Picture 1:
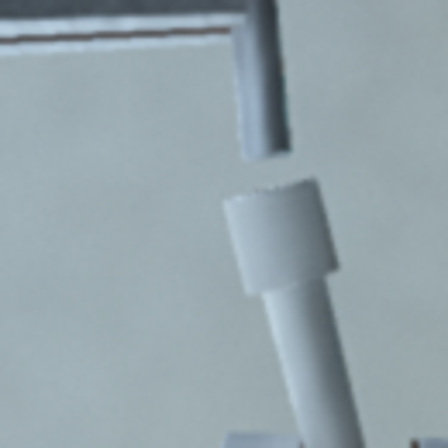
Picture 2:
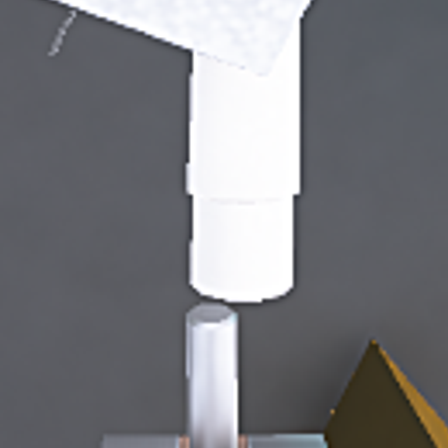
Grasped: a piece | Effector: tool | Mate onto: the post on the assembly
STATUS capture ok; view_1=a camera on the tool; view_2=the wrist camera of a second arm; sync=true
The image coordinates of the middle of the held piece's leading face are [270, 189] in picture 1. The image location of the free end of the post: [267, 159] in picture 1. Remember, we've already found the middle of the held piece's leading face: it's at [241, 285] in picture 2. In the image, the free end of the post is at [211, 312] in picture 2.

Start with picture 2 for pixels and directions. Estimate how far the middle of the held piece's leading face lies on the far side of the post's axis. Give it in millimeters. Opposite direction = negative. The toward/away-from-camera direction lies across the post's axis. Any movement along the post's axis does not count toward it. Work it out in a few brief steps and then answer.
Picture 2: leading end at [241, 285], post at [211, 312]
Picture 1: leading end at [270, 189], post at [267, 159]
Let g be the gap along the axis, d the offset away from picture 2's camera, and s the offset to the right in picture 2
s ≈ 3.1 mm
In picture 2 it looks 2.7 mm out along the axis: 0.88 g + 0.48 d - 0.01 s = 2.7
In picture 1 it looks -0.1 mm across the axis (right is positive): 1.0 d - 0.07 s = -0.1
Solving: g = 3.0 mm, d = 0.1 mm
So: 0.1
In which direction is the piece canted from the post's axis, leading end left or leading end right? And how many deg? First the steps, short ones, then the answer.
Leading end at [241, 285]
20 mm back along its center line: [244, 90]
If it were straight, that would be at [240, 98]
The difference has a component of 4.2 px right
At about 10.21 px/mm, that's 4.2 / 10.21 = 0.4 mm
Its back end leans asin(0.4 / 20) = 1° that way, so its leading end points left
So: Left, 1 degree
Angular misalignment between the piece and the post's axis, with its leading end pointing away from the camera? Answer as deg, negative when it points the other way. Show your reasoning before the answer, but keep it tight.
If it were straight, the piece would be seen about 63° from end-on
It's seen about 71° from end-on
Its back end leans 71 - 63 = 8° away from the camera, so its leading end points toward the camera
So: -8
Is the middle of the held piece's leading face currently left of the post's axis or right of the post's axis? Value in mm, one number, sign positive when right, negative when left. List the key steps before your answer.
Leading end at [241, 285], post at [211, 312]
Gap along the axis ≈ 3.1 mm
Pushed straight on, it lands at [241, 312]
Its miss has a component of 30.2 px right
Scale that way ≈ 9.76 px/mm
Offset = 30.2 / 9.76 = 3.1 mm
So: 3.1
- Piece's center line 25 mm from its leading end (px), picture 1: [329, 424]
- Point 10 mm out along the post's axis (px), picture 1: [277, 257]
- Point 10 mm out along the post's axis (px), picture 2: [210, 223]
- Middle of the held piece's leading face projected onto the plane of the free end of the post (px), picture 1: [267, 159]
